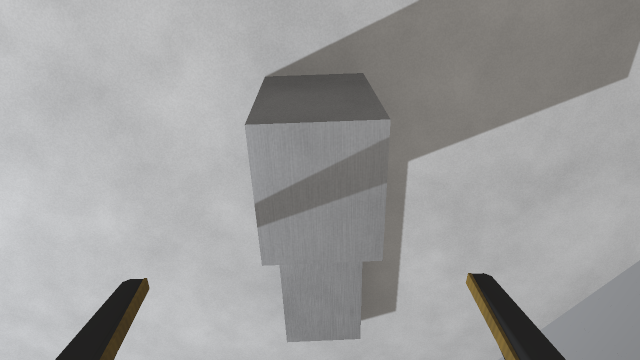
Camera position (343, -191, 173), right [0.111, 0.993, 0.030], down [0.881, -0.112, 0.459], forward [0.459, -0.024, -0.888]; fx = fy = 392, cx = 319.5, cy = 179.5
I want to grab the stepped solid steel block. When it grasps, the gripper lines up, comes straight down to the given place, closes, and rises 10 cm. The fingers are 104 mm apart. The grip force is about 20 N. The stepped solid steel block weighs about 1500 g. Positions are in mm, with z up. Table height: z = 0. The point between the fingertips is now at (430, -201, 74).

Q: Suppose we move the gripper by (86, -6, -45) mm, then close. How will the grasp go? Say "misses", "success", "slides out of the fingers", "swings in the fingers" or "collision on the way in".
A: misses

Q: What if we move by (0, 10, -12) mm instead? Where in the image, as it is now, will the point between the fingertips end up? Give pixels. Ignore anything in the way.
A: (335, 253)

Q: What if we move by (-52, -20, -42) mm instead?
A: (237, 97)

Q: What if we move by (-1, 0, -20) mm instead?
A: (308, 240)

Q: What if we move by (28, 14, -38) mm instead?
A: (348, 265)
